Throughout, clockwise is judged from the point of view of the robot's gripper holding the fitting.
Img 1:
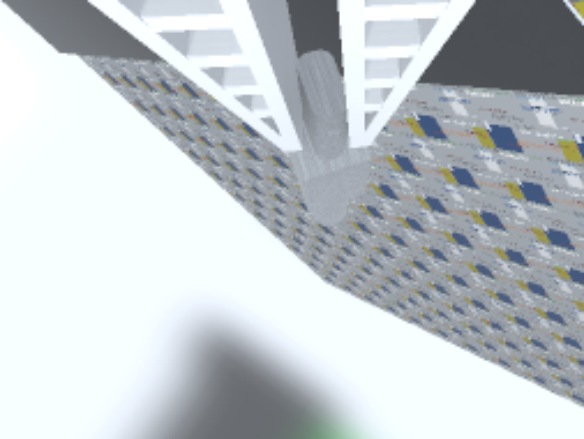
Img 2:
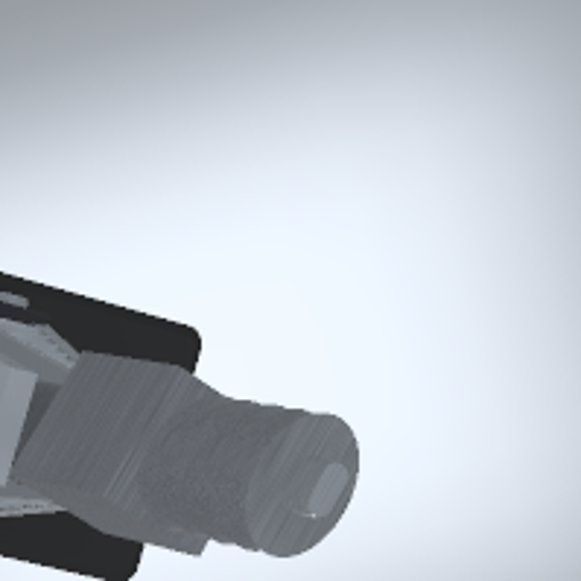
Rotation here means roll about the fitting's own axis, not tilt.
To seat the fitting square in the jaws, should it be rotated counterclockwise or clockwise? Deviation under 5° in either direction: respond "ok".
clockwise
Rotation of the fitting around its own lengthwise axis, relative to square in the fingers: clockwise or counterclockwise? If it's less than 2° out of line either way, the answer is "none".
counterclockwise
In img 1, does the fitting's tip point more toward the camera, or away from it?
away
